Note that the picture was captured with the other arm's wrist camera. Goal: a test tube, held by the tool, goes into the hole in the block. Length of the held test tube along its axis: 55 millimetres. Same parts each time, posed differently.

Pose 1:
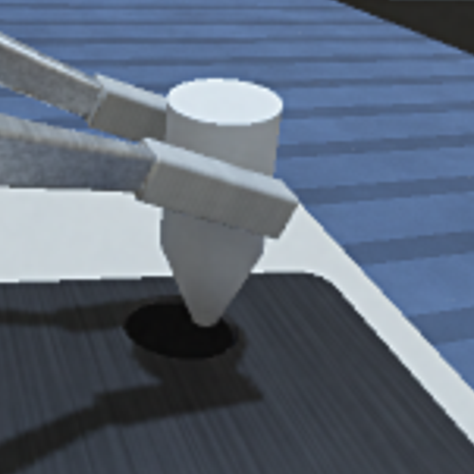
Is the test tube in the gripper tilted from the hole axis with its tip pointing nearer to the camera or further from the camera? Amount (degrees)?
Further, 6°
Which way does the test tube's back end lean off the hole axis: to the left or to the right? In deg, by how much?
Left, 3°
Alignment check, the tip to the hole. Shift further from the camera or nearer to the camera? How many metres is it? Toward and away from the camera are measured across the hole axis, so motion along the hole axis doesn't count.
Nearer, 0.0026 m
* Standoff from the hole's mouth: 0.0013 m

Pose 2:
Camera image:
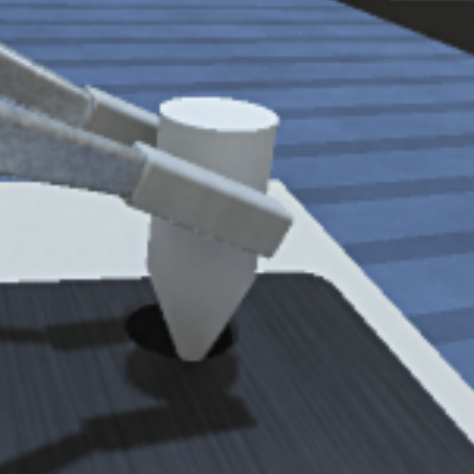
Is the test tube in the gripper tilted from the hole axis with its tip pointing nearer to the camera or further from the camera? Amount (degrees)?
Nearer, 2°
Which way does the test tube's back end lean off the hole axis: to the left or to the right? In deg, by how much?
Left, 1°
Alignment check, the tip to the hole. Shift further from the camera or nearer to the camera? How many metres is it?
Further, 0.0118 m
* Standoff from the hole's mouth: 0.0003 m

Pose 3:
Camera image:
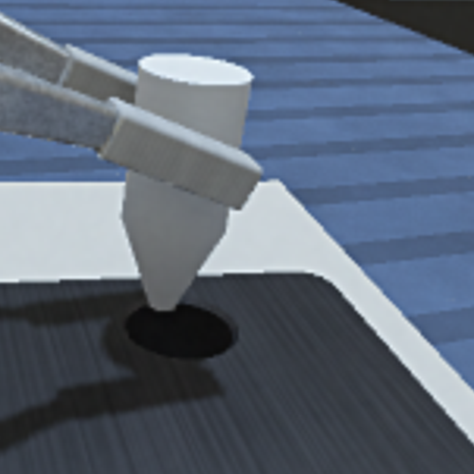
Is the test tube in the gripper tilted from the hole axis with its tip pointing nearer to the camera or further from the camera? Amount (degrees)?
Nearer, 2°
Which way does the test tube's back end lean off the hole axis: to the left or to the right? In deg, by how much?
Right, 1°
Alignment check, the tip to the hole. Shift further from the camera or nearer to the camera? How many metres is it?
Further, 0.0019 m
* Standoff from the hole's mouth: 0.0060 m

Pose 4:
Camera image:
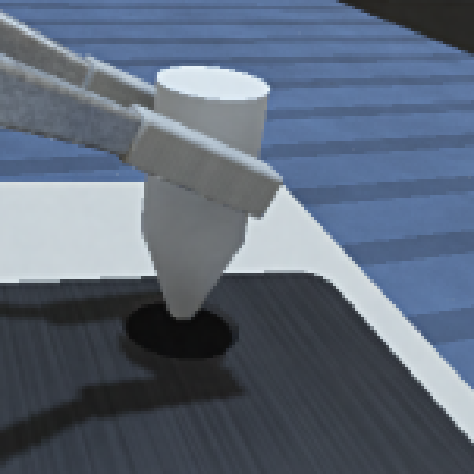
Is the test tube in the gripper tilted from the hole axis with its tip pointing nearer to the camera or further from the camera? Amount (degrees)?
0°
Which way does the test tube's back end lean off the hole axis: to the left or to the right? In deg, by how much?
0°
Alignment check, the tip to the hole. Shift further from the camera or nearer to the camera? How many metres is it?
0.0000 m
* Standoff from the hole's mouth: 0.0035 m

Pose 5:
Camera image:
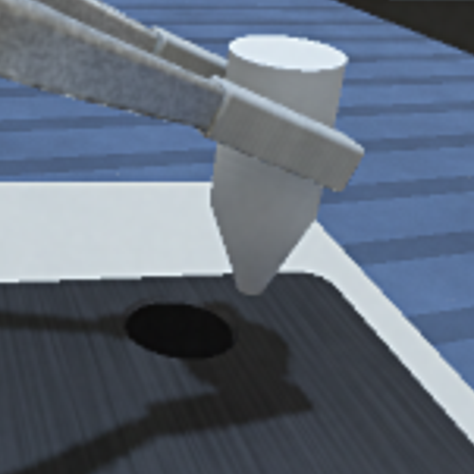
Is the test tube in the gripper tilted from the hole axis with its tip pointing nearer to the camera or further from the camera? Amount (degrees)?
Further, 2°
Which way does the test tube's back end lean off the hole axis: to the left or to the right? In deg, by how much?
Left, 1°
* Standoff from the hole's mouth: 0.0119 m

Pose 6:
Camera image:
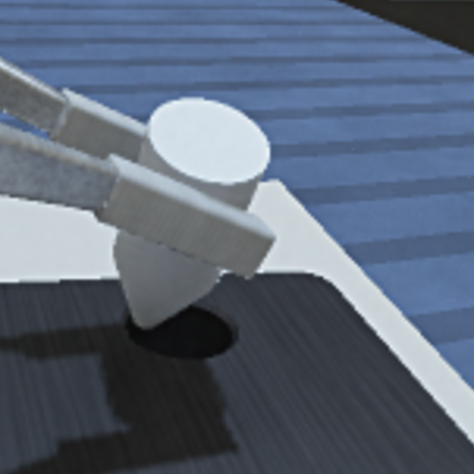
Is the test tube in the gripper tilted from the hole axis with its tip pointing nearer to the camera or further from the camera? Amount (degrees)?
Further, 20°
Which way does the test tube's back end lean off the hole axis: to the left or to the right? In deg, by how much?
Right, 9°
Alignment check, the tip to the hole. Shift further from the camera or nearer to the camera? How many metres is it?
Further, 0.0033 m
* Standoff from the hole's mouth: 0.0027 m

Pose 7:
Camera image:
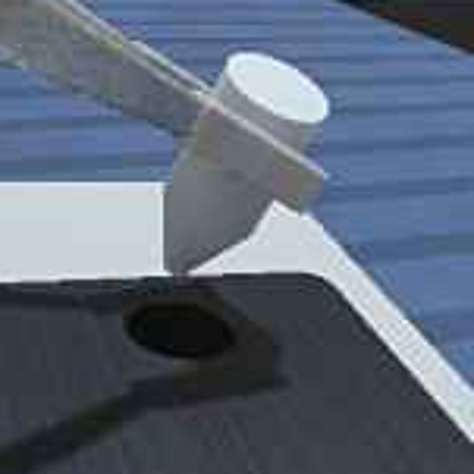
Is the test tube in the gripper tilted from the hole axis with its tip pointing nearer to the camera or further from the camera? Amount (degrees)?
Further, 12°
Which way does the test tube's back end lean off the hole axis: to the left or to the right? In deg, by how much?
Right, 17°
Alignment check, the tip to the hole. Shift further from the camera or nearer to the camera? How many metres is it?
Nearer, 0.0141 m
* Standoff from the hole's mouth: 0.0073 m

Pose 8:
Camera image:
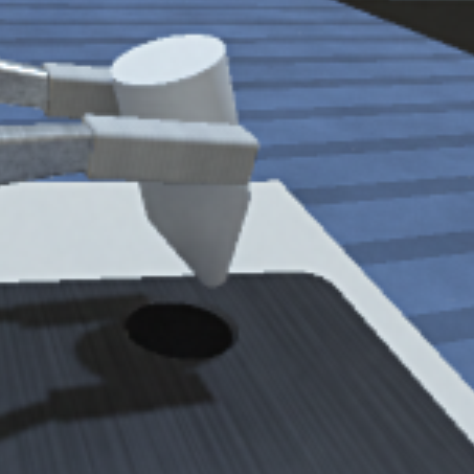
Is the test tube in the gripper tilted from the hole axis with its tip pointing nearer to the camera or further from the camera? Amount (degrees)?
Further, 9°
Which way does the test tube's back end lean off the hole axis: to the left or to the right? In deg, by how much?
Left, 17°
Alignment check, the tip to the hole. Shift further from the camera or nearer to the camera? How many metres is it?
Nearer, 0.0036 m
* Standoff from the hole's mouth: 0.0115 m
